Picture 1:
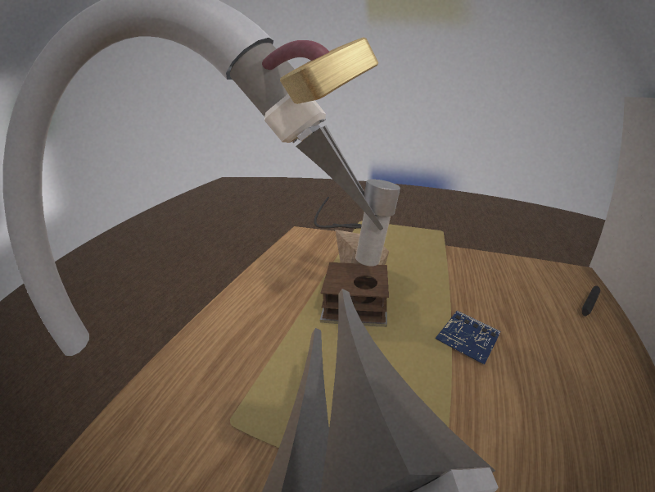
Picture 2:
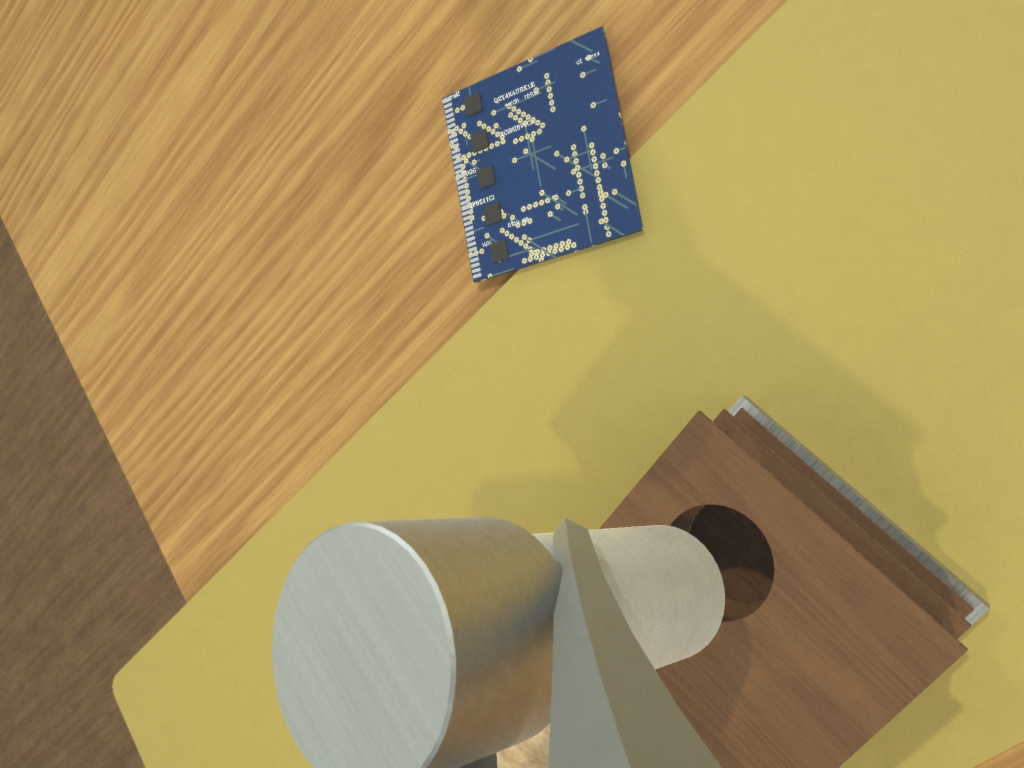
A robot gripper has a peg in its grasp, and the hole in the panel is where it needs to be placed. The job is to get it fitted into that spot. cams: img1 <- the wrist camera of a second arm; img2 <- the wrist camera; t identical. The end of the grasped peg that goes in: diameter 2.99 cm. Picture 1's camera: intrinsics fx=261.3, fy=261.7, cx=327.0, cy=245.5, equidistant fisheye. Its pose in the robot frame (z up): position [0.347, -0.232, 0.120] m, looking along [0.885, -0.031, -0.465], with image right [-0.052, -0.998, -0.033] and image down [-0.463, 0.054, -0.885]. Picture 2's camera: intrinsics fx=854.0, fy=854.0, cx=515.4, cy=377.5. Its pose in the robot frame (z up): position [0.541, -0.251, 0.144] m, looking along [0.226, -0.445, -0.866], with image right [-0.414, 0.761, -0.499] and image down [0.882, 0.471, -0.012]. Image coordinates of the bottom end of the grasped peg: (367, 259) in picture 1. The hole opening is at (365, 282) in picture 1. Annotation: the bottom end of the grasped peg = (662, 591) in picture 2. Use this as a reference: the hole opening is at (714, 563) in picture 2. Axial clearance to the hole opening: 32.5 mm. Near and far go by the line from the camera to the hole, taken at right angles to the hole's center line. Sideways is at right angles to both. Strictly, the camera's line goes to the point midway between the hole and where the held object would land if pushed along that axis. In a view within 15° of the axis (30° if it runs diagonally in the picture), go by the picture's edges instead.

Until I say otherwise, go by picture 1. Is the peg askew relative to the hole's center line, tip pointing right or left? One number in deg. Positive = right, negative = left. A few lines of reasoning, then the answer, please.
Tip at (367, 259)
50 mm back along its center line: (375, 221)
If it were straight, that would be at (369, 220)
The difference has a component of 6.7 px right
At about 0.89 px/mm, that's 6.7 / 0.89 = 7.5 mm
Its back end leans asin(7.5 / 50) = 9° that way, so its tip points left
Final answer: -9
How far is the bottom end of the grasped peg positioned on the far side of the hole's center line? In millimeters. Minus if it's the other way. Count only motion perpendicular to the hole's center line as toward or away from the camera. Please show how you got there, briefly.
Picture 1: tip at (367, 259), hole at (365, 282)
Picture 2: tip at (662, 591), hole at (714, 563)
Let g be the gap along the axis, d the offset away from picture 1's camera, and s the offset to the right in picture 1
s ≈ 1.0 mm
In picture 1 it looks 27.6 mm out along the axis: 0.81 g + 0.58 d = 27.6
In picture 2 it looks 13.4 mm out along the axis: 0.34 g + 0.91 d + 0.25 s = 13.4
Solving: g = 32.4 mm, d = 2.3 mm
Final answer: 2.3
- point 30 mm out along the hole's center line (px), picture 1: (366, 261)
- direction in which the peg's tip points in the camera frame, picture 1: [-0.12, 0.87, 0.47]
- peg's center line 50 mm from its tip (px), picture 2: (534, 618)
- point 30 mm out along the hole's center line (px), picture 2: (675, 586)
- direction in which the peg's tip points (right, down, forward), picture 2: [0.60, 0.10, 0.79]
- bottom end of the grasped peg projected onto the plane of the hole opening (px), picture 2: (706, 566)
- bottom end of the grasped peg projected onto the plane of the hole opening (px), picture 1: (366, 281)
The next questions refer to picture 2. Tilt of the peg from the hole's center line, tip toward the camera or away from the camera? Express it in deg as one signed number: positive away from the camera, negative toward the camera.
-3
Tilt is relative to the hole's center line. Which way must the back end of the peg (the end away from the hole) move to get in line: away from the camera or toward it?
Toward it
